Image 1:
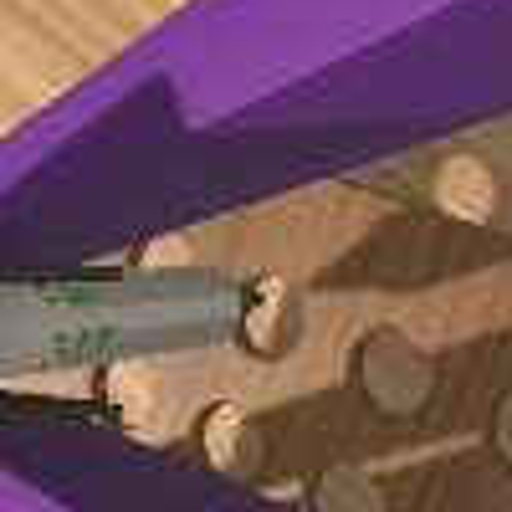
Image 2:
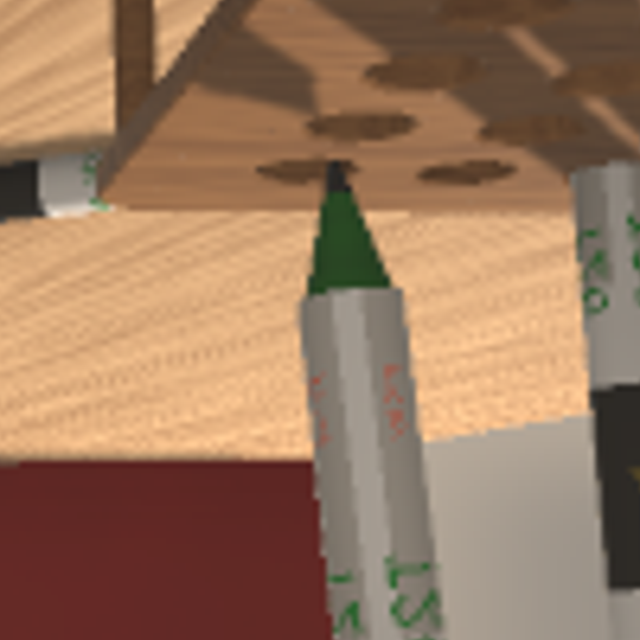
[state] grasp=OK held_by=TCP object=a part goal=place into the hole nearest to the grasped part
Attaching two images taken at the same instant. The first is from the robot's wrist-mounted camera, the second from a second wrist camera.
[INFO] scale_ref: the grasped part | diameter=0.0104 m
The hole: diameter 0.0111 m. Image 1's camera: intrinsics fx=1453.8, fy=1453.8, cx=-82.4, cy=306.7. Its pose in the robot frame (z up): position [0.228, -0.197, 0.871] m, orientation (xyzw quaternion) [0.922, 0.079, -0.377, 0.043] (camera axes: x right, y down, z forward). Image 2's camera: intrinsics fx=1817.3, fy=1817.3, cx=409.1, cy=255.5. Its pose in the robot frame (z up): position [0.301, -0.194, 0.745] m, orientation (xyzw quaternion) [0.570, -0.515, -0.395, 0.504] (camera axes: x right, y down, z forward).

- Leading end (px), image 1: (263, 297)
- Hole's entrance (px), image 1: (266, 317)
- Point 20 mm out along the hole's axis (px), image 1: (180, 321)
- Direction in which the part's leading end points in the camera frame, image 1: [0.71, -0.07, 0.70]
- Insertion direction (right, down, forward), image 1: [0.70, -0.02, 0.71]
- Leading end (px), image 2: (334, 161)
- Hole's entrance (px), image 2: (359, 127)
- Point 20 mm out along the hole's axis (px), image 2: (373, 326)
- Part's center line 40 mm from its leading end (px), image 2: (382, 573)
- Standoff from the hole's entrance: 3.8 mm
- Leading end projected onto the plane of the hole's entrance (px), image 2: (331, 124)
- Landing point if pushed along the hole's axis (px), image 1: (278, 297)

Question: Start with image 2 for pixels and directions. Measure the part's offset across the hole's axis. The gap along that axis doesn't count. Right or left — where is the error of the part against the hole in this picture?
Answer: Left

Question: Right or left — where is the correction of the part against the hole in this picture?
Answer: Right

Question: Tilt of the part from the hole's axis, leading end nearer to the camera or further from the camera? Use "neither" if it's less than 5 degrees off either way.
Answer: neither

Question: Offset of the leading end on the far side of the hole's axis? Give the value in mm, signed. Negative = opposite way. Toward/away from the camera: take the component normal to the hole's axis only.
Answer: -1.8

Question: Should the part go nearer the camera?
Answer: No
